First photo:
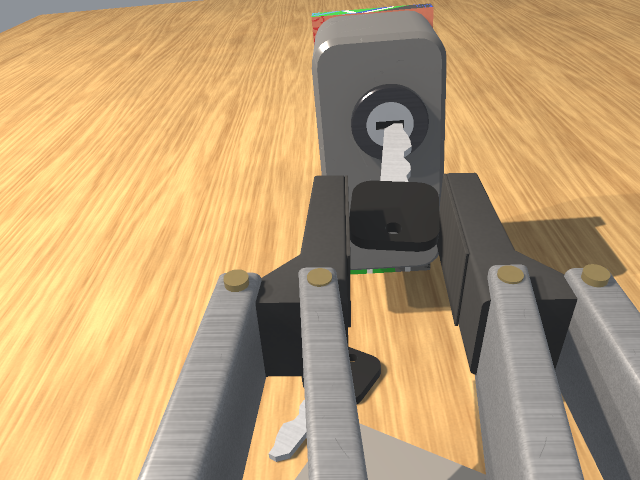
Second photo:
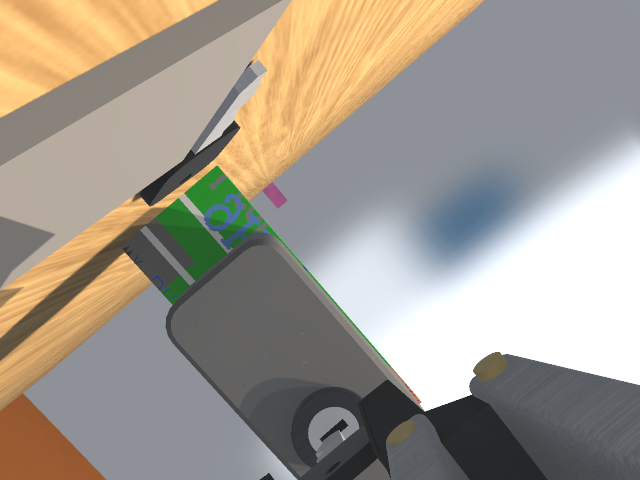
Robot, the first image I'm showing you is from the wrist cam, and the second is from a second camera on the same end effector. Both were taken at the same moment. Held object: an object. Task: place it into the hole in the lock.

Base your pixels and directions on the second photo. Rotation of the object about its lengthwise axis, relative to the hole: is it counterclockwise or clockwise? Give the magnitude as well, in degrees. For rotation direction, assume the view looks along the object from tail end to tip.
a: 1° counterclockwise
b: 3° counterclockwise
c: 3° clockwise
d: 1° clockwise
c
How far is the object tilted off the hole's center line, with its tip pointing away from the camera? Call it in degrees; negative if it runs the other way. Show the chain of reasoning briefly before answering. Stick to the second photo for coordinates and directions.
If it were straight, the object would be seen about 23° from end-on
It's seen about 8° from end-on
Its tail end leans 23 - 8 = 15° closer to the camera, so its tip points farther from the camera
So: +15
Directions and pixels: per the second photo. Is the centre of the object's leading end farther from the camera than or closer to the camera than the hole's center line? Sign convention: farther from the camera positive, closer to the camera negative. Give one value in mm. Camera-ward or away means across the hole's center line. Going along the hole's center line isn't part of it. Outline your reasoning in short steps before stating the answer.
The second photo: tip at (328, 441), hole at (333, 432)
The first photo: tip at (398, 126), hole at (390, 124)
Let g be the gap along the axis, d the offset away from the second photo's camera, and s the offset to the right in the second photo
s ≈ -2.0 mm
In the second photo it looks 1.9 mm out along the axis: 0.39 g + 0.92 d + 0.01 s = 1.9
In the first photo it looks 1.0 mm out along the axis: 0.36 g - 0.76 d - 0.54 s = 1.0
Solving: g = 2.2 mm, d = 1.2 mm
So: +1.2
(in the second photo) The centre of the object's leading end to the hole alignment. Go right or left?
right
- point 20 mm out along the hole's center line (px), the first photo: (395, 151)
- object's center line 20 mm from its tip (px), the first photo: (396, 169)
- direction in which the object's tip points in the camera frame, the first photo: [0.11, -0.71, 0.70]
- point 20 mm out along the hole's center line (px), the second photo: (343, 465)
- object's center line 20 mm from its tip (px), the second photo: (332, 453)
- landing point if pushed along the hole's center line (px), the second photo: (328, 438)
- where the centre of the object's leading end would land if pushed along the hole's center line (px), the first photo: (397, 123)
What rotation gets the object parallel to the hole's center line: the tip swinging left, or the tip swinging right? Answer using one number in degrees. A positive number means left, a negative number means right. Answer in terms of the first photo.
+9
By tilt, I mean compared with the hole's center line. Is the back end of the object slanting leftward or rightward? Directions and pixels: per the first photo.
It slants leftward.
